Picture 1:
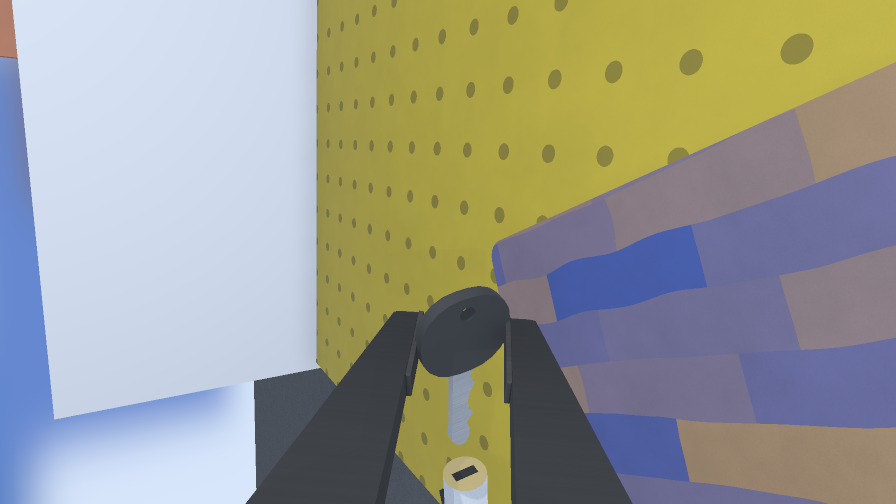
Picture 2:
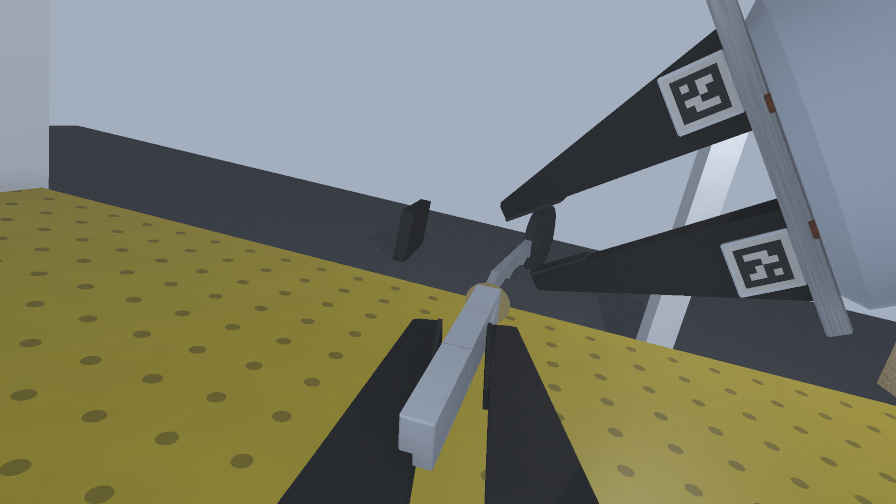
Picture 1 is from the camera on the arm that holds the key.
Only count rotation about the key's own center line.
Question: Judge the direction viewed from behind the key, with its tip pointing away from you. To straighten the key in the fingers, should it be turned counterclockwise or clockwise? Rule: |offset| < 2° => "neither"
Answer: Clockwise

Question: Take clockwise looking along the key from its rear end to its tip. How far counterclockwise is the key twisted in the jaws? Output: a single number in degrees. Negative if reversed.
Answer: 31

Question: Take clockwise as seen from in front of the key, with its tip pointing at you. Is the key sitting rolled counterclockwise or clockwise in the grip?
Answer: Clockwise
